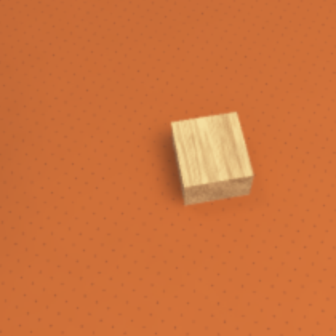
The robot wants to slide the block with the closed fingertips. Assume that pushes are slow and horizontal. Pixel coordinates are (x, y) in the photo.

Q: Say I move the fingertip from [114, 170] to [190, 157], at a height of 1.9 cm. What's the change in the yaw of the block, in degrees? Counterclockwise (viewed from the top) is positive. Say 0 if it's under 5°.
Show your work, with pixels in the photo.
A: In the photo, it goes mostly right.
The center of mass is at [210, 158].
The push's line passes through the center of mass.
Pushing right, through the center of mass, slides it with almost no turn.
Answer: 0
